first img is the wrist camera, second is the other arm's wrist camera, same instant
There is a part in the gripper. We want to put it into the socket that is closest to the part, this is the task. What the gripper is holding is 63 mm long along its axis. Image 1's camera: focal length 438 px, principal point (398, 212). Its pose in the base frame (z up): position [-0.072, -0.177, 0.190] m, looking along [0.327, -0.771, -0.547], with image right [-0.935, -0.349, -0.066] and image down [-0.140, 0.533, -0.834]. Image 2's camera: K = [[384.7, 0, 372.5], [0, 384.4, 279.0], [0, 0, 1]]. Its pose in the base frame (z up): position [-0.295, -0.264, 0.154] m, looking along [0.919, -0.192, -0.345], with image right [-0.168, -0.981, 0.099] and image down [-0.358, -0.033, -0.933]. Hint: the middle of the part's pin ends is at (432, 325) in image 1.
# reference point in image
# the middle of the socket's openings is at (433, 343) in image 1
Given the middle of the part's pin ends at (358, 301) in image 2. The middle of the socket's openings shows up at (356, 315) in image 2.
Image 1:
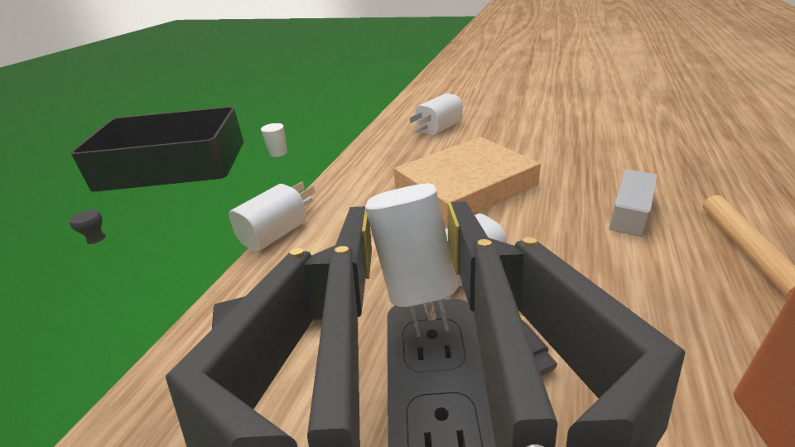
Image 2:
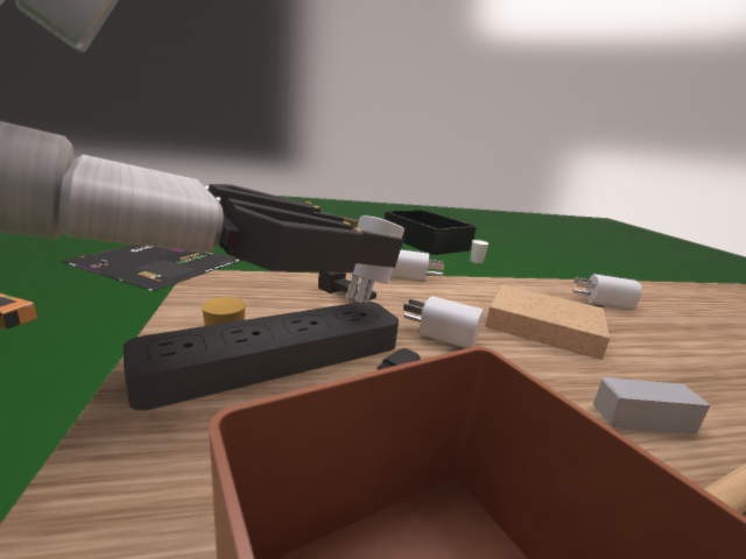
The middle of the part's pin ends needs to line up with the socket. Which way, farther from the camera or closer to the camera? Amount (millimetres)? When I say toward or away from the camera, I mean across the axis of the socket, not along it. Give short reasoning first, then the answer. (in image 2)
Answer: Image 2: lower end at (358, 301), socket at (356, 315)
Image 1: lower end at (432, 325), socket at (433, 343)
Let g be the gap along the axis, d the offset away from image 2's camera, and s the offset to the right in image 2
s ≈ 0.7 mm
In image 2 it looks 10.7 mm out along the axis: 0.9 g + 0.43 d = 10.7
In image 1 it looks -0.1 mm across the axis (right is positive): -0.88 d + 0.47 s = -0.1
Solving: g = 11.7 mm, d = 0.5 mm
Final answer: 0.5 mm closer

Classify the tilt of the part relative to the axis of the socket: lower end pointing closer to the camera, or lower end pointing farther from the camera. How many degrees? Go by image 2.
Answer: 19° closer

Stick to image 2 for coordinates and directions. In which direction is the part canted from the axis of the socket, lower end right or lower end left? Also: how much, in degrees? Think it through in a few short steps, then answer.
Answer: Lower end at (358, 301)
50 mm back along its center line: (377, 239)
If it were straight, that would be at (364, 238)
The difference has a component of 12.9 px right
At about 1.34 px/mm, that's 12.9 / 1.34 = 9.6 mm
Its top leans asin(9.6 / 50) = 11° that way, so its lower end points left
Final answer: 11° left

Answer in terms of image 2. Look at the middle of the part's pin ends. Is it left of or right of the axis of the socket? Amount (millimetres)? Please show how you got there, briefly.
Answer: Lower end at (358, 301), socket at (356, 315)
Gap along the axis ≈ 11.7 mm
Pushed straight in, it lands at (357, 315)
Its miss has a component of 0.9 px right
Scale that way ≈ 1.29 px/mm
Offset = 0.9 / 1.29 = 0.7 mm
Final answer: 0.7 mm right
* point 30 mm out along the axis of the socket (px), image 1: (431, 297)
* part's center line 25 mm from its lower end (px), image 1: (420, 276)
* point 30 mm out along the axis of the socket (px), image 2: (360, 279)
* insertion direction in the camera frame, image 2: [-0.10, 0.93, 0.35]
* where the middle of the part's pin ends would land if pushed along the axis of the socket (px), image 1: (432, 342)

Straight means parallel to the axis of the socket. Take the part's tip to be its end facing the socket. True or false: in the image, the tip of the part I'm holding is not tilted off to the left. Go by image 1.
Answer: True

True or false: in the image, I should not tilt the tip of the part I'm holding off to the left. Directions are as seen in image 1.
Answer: False
